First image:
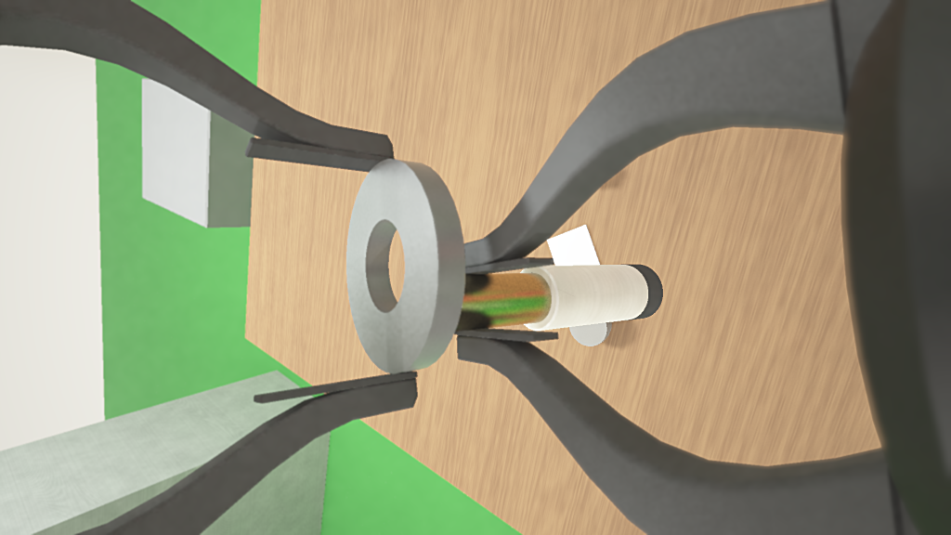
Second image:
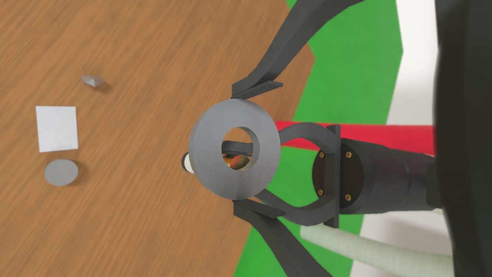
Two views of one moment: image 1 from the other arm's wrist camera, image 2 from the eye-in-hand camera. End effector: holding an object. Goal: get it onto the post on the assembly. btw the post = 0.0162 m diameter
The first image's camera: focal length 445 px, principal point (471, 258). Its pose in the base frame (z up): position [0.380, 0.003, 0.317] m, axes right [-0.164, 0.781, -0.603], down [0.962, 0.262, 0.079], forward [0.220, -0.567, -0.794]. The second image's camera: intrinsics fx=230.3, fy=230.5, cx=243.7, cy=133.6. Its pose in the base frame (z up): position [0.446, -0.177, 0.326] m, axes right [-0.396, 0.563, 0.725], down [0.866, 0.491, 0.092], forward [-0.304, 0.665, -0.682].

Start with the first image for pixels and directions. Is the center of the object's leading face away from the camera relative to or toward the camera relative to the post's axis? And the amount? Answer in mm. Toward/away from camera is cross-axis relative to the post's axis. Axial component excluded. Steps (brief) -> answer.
The first image: leading end at (408, 265), post at (434, 304)
The second image: leading end at (235, 148), post at (241, 167)
Let g be the gap along the axis, d the offset away from the first image's camera, and s the offset downward in the first image
s ≈ -11.0 mm
In the first image it looks 6.8 mm out along the axis: 0.86 g + 0.51 d + 0.03 s = 6.8
In the second image it looks -4.9 mm out along the axis: 0.51 g - 0.86 d = -4.9
Solving: g = 3.6 mm, d = 7.9 mm
Final answer: away, 7.9 mm

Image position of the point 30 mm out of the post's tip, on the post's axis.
(324, 310)

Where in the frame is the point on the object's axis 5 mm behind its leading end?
(392, 265)

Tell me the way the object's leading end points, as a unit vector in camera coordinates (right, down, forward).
[0.81, -0.01, 0.58]

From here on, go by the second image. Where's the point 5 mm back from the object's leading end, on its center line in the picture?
(239, 148)

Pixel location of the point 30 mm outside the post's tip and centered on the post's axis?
(270, 171)

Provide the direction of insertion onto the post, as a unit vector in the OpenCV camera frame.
[-0.52, 0.06, 0.85]

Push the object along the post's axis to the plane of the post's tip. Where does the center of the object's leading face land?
(232, 148)

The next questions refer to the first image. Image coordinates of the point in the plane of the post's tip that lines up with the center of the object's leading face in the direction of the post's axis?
(419, 265)
